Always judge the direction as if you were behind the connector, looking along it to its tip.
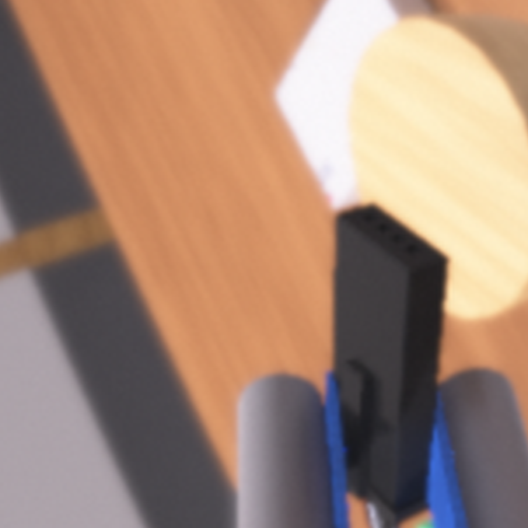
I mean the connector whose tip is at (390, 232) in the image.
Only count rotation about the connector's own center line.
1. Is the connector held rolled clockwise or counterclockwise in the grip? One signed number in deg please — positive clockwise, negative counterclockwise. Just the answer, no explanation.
+30
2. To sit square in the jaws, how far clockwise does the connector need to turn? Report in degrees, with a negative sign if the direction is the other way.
-30
